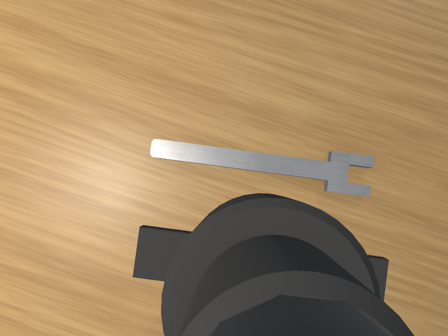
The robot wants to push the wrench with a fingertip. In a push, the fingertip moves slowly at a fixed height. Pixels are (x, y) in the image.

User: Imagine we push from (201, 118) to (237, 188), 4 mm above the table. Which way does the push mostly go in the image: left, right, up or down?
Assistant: down

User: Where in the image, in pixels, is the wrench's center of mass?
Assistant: (270, 163)

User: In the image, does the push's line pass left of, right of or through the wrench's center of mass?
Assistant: Left of it

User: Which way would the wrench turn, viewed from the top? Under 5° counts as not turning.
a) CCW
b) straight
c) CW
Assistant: a
